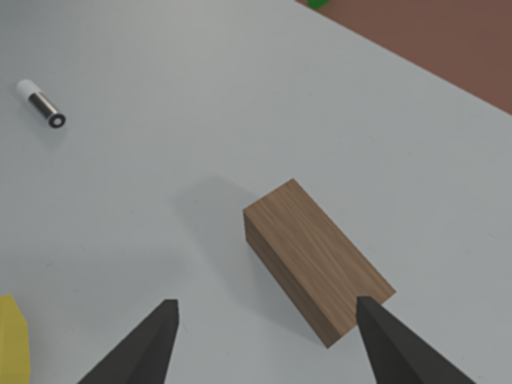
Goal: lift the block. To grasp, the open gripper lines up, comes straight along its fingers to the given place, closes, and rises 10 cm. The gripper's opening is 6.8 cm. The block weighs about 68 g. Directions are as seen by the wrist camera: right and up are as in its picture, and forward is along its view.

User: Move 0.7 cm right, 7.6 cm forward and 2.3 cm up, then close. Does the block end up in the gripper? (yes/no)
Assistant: no

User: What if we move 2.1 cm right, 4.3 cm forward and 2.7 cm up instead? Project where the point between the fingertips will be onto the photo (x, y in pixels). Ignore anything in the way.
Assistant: (306, 228)

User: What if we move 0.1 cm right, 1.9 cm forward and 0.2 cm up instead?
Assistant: (267, 289)

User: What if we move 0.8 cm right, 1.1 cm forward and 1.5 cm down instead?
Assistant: (285, 335)

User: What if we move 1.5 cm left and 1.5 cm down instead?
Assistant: (228, 348)

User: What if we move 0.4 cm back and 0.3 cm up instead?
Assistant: (267, 304)

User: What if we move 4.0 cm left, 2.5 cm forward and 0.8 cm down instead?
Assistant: (176, 308)
